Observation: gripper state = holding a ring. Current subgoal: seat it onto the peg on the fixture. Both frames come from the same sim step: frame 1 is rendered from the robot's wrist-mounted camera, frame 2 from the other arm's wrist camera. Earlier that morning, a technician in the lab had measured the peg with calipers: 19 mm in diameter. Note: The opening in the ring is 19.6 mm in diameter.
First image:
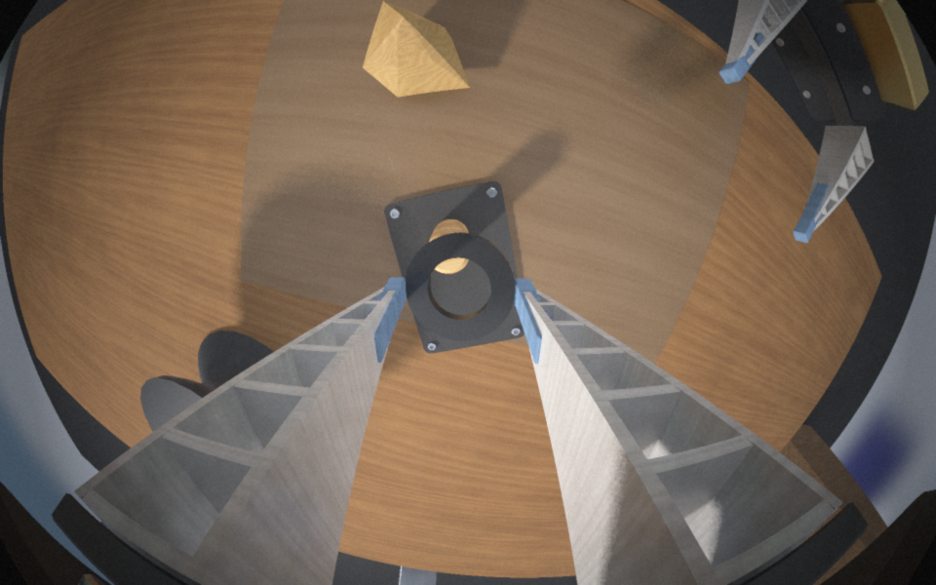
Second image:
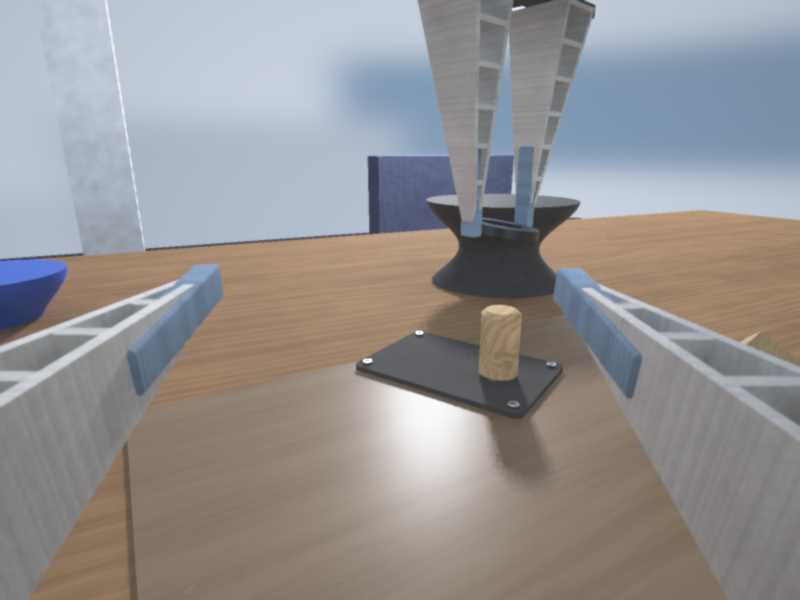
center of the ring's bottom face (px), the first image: (460, 286)
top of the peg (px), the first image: (447, 254)
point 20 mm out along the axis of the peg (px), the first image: (445, 269)
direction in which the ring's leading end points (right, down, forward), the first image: [0.11, -0.30, 0.95]
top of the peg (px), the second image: (501, 309)
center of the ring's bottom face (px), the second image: (498, 233)
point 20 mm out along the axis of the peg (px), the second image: (504, 268)
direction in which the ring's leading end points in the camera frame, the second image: [-0.15, 0.95, 0.28]
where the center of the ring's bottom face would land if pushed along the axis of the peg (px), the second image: (494, 312)
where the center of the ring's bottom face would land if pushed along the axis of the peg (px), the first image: (461, 253)

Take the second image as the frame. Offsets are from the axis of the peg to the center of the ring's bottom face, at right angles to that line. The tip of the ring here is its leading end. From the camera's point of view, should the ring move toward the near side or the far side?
Toward the far side.

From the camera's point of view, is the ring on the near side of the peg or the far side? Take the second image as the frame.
The near side.

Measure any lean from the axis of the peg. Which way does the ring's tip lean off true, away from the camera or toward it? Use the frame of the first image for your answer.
Away

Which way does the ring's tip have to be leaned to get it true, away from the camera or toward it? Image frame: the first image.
Toward
